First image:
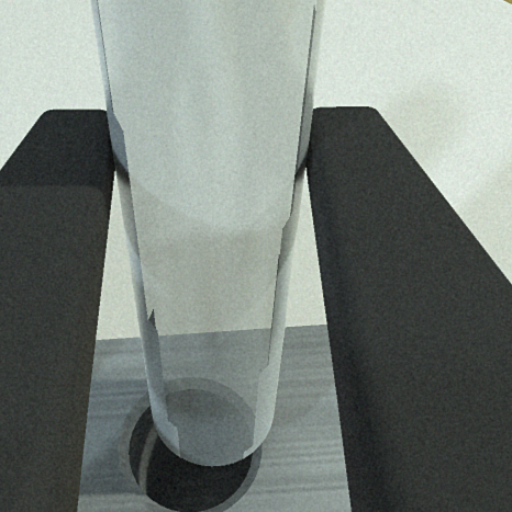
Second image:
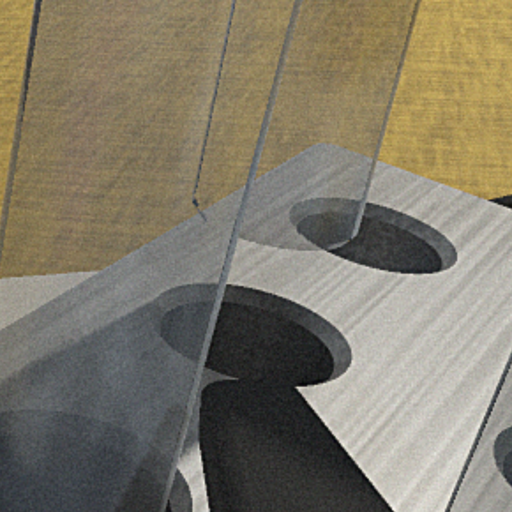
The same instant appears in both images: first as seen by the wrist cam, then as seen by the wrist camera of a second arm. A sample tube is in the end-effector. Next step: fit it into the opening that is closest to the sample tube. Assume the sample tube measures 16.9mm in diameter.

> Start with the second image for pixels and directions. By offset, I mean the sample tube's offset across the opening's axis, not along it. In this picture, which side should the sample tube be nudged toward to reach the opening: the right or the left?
It should be nudged toward the right.

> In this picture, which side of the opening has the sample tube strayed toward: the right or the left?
It has strayed toward the left.

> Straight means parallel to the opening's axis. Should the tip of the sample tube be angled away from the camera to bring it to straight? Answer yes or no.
yes

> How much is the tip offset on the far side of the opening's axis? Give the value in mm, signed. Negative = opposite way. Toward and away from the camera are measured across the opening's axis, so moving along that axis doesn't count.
4.6

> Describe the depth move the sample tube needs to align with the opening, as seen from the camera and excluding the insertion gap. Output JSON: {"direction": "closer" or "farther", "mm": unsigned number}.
{"direction": "closer", "mm": 4.6}
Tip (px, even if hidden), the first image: (213, 408)
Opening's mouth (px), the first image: (189, 446)
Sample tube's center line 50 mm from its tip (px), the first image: (211, 224)
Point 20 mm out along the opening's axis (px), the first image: (178, 404)
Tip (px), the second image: (272, 222)
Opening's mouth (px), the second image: (250, 331)
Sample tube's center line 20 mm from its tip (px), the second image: (321, 17)
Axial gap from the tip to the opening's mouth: 10.1 mm
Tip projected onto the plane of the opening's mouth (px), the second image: (247, 311)
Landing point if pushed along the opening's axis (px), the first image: (216, 429)
